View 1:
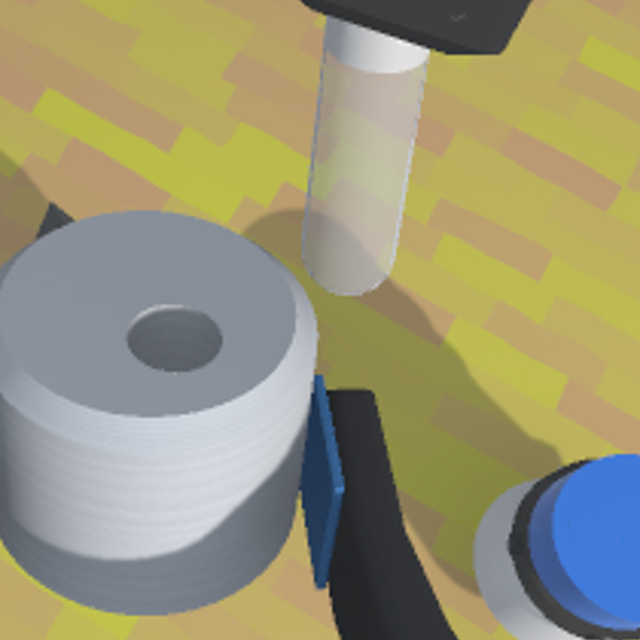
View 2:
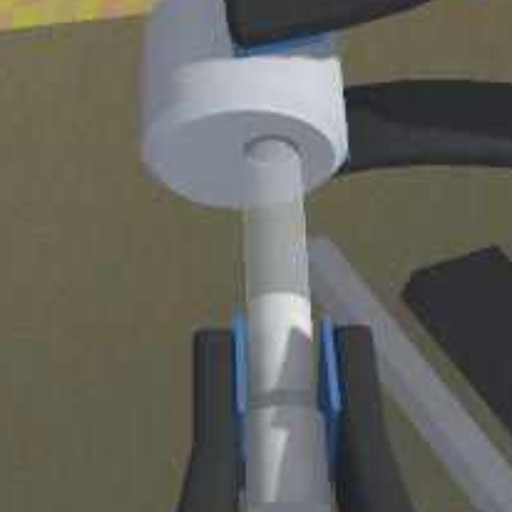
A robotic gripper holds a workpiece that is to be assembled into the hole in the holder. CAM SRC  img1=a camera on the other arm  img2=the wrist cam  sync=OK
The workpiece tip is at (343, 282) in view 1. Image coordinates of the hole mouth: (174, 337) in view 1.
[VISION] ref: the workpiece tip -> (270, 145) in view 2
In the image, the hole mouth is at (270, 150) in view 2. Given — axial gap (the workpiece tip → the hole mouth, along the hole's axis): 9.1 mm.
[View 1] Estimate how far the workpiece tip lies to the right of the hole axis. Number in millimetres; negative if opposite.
15.5
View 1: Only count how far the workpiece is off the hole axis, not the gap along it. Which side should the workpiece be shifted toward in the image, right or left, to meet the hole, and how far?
Left, 15.5 mm
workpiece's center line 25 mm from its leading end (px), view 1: (375, 56)
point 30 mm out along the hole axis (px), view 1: (185, 83)
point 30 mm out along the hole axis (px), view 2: (278, 319)
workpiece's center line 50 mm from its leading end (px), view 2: (287, 485)
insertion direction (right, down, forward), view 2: [-0.02, -0.83, 0.56]
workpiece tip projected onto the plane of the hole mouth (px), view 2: (267, 95)
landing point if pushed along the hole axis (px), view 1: (333, 352)
